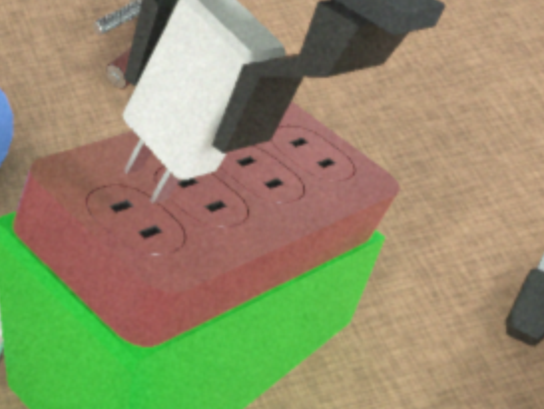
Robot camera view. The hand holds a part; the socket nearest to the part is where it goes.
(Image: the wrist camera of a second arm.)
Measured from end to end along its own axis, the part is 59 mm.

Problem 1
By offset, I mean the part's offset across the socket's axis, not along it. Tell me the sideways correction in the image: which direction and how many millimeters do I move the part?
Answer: Right, 1 mm
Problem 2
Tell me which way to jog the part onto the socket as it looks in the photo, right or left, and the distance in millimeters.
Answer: Right, 1 millimeter
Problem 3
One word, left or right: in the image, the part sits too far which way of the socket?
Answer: left
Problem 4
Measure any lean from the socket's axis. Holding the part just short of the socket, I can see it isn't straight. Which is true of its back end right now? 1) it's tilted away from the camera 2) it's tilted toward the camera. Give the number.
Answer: 2
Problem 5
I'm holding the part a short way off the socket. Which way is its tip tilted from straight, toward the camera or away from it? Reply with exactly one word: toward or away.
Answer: away
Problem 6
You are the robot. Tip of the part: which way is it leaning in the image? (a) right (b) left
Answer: b
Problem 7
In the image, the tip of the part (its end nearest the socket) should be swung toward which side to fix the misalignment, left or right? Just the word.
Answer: right
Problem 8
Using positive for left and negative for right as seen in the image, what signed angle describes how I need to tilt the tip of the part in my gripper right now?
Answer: -5°
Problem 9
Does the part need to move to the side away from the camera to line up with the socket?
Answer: No
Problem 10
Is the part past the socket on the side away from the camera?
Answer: Yes
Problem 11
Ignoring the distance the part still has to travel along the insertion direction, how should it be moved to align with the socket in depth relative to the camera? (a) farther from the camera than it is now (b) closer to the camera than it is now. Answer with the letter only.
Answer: b
